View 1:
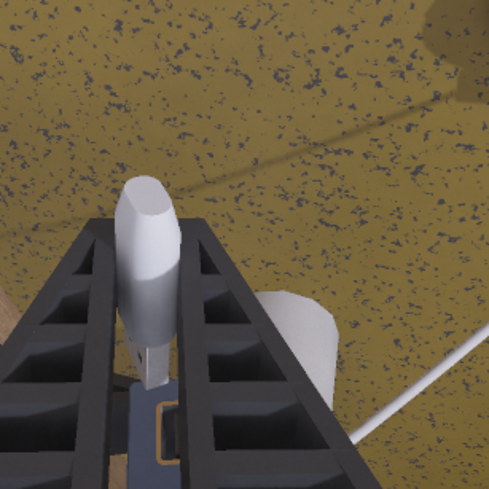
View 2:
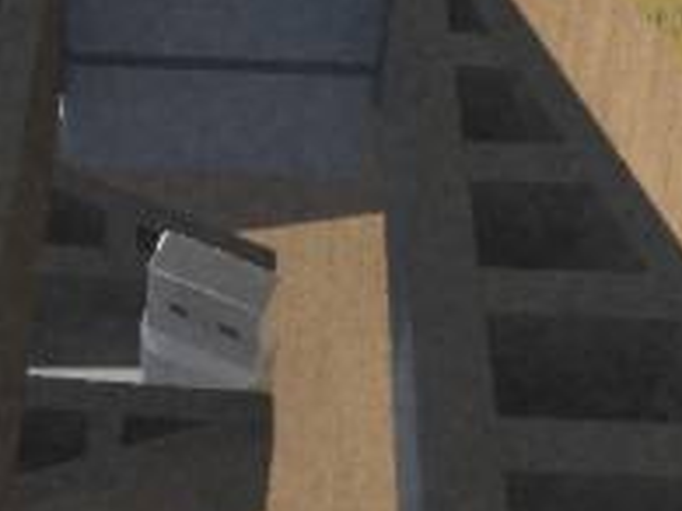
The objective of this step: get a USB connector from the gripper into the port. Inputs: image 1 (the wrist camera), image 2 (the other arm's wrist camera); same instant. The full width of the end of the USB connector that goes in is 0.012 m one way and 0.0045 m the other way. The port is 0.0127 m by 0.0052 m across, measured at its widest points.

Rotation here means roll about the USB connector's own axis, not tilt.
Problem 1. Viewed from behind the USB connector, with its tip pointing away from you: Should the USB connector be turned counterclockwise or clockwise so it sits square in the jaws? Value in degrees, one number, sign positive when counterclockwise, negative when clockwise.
-21
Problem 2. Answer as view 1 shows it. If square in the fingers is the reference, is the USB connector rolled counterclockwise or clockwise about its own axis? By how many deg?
Counterclockwise, 21°
